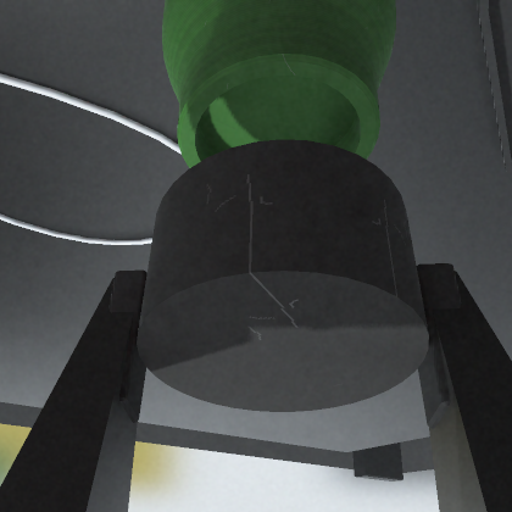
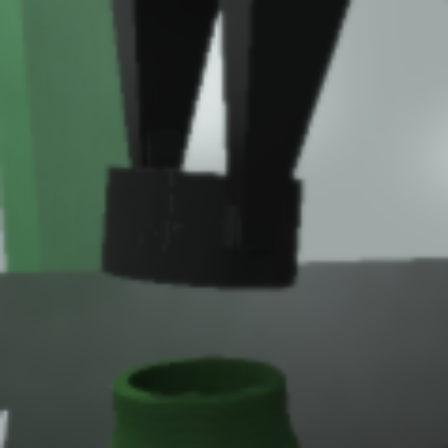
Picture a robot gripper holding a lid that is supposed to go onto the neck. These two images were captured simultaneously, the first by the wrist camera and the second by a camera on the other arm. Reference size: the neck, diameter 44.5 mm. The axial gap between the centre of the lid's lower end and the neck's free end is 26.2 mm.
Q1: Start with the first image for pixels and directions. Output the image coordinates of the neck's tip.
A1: (276, 143)
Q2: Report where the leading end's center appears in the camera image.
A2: (276, 240)
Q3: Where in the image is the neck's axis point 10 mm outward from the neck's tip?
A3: (276, 180)
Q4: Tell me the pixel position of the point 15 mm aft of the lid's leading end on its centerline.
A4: (277, 301)
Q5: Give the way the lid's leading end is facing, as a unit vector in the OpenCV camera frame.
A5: [0.07, -0.86, 0.51]
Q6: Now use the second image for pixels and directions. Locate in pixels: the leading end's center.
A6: (196, 276)
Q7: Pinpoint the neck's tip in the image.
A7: (197, 376)
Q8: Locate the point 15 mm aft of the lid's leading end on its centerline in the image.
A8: (201, 218)
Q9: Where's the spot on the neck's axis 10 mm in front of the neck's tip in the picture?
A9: (195, 339)
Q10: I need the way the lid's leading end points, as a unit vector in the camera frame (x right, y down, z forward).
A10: [-0.06, 1.00, 0.06]
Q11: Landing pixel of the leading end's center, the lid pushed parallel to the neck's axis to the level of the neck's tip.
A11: (203, 375)
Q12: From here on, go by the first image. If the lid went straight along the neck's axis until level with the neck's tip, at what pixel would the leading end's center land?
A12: (276, 138)
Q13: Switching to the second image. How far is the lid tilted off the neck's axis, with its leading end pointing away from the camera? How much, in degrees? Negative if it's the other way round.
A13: -3
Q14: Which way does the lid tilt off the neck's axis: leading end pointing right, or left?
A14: Left
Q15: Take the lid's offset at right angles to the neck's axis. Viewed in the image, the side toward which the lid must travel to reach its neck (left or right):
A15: Left
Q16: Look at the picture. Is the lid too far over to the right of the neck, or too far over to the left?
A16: right
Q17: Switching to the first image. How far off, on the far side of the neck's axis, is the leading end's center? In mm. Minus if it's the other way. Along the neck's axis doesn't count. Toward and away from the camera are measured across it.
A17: -2
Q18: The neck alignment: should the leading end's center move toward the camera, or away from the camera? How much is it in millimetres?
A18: 2 mm away
